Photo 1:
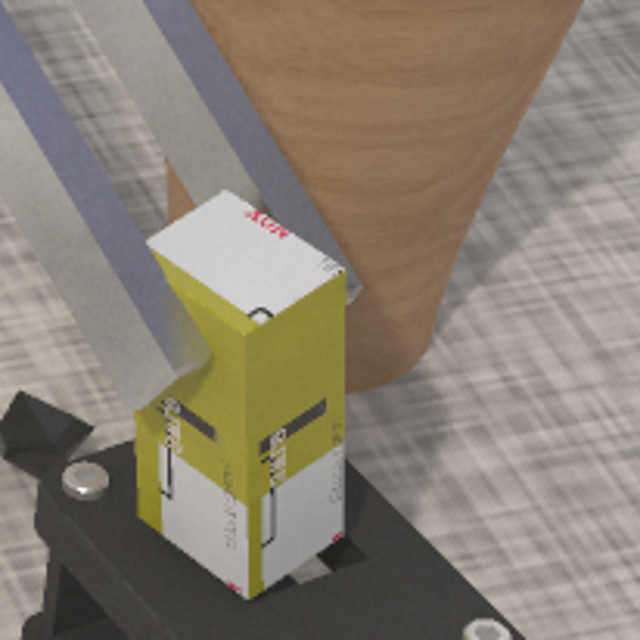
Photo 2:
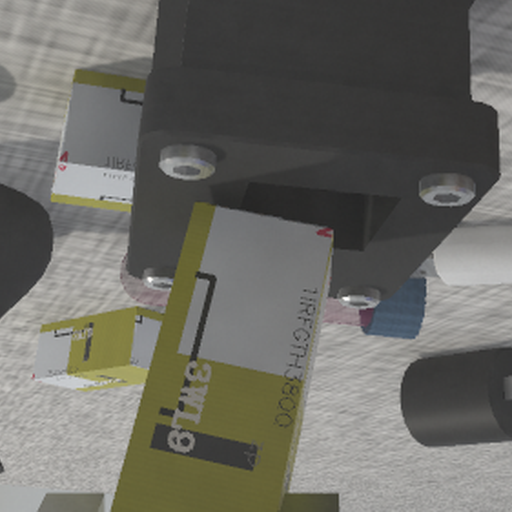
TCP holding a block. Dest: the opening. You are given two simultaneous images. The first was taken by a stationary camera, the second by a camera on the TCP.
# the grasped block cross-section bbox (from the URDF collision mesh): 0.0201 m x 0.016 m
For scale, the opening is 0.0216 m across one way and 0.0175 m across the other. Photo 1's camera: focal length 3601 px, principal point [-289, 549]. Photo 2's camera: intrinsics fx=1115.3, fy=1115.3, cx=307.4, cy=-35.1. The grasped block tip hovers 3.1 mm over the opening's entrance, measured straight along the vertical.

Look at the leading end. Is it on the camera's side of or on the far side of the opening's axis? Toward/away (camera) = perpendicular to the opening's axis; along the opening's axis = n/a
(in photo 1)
Camera's side
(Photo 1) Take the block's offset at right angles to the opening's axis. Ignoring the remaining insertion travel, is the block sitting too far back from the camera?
No.
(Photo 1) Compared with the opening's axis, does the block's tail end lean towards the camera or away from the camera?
Towards
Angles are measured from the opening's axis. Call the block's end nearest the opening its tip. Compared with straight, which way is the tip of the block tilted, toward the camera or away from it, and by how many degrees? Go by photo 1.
Away from the camera, 6°
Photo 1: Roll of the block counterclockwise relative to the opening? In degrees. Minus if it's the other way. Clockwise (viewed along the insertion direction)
9
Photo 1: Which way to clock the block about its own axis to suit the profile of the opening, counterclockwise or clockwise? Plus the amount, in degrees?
9 deg clockwise
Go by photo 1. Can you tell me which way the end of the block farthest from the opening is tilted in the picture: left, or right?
Left
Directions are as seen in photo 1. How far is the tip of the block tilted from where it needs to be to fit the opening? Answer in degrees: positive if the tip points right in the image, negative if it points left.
+7°
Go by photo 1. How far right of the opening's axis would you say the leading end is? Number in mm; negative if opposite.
-2.9
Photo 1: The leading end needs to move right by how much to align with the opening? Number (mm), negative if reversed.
2.9
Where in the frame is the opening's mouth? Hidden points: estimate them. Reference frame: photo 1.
[263, 527]
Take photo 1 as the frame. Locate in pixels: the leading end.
[240, 527]
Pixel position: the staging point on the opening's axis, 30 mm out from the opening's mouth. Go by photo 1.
[294, 343]
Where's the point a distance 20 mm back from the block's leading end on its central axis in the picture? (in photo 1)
[238, 413]
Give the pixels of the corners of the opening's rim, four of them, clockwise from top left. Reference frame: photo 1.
[159, 497], [272, 458], [369, 558], [254, 600]
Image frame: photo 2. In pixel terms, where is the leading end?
[266, 243]
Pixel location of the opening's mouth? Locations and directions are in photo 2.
[310, 219]
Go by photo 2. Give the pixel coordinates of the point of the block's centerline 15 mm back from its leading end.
[237, 370]
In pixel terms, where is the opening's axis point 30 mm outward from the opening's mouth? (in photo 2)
[296, 491]
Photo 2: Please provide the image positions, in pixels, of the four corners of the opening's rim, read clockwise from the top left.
[249, 181], [402, 197], [363, 251], [229, 238]
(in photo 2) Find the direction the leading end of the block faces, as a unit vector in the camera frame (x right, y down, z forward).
[0.20, -0.82, 0.53]
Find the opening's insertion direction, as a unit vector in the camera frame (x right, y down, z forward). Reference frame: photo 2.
[0.05, -0.86, 0.51]
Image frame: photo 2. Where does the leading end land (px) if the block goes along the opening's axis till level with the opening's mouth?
[268, 218]
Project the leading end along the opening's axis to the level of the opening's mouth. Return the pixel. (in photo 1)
[237, 545]
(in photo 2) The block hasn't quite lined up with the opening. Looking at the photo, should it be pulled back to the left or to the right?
It should be pulled back to the right.
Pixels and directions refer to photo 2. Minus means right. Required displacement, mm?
-5.1 mm
